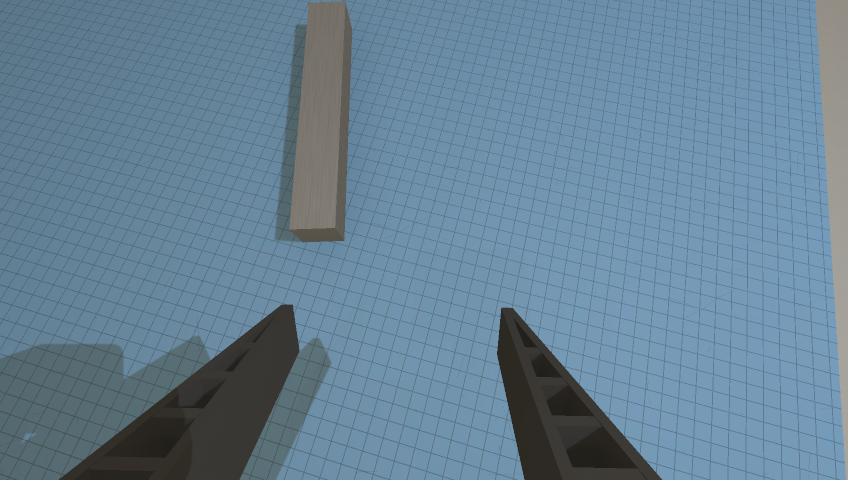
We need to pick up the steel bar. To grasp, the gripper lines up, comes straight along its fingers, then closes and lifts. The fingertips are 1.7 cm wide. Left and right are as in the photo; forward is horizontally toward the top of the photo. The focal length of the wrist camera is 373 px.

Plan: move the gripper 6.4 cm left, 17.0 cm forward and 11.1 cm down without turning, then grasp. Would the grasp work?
Yes.
